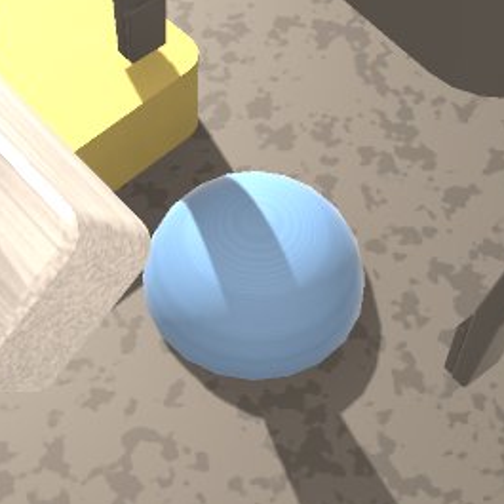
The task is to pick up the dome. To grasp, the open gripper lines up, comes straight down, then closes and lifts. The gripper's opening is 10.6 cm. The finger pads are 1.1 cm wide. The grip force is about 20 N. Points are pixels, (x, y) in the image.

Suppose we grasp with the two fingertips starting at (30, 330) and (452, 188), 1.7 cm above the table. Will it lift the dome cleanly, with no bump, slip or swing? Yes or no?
No
